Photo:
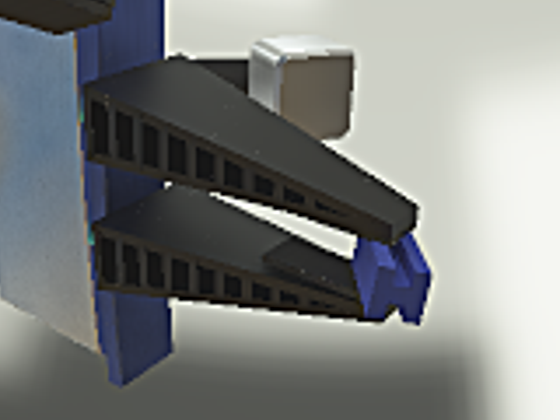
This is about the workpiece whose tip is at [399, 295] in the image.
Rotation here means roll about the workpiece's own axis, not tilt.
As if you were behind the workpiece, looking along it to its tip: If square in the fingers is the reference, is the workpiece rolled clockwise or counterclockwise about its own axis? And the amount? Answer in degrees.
8.7 degrees counterclockwise
